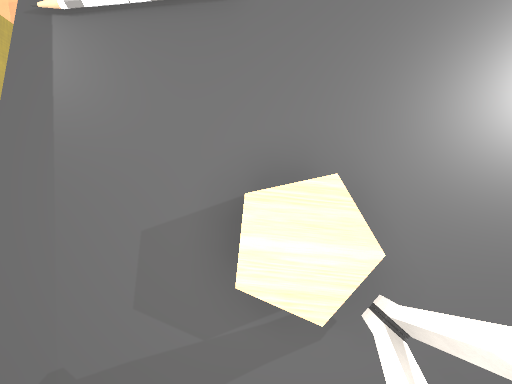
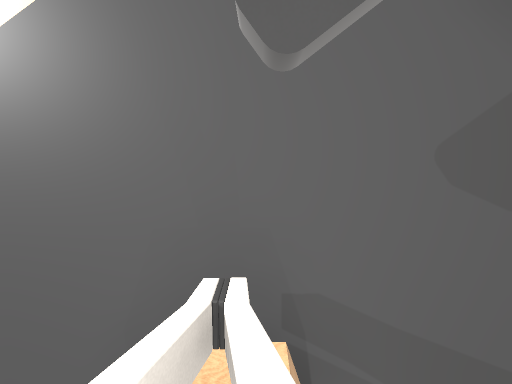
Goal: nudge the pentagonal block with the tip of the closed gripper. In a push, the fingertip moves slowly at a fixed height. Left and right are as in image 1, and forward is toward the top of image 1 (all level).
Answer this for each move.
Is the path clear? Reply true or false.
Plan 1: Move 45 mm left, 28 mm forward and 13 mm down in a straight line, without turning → false
